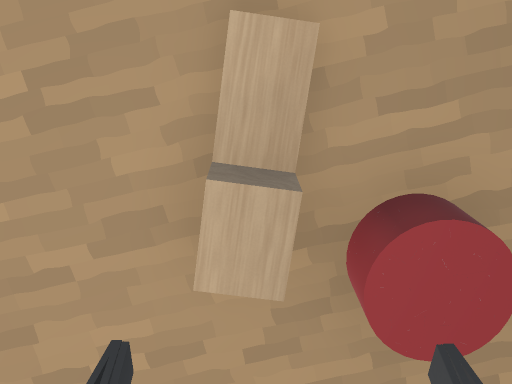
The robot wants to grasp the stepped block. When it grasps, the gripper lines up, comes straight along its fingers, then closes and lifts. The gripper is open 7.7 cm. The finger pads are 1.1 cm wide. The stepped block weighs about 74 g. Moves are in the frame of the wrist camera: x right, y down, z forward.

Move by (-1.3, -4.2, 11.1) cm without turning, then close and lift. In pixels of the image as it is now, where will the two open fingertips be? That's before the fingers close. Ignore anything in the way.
(163, 192) and (324, 194)

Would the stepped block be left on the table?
No
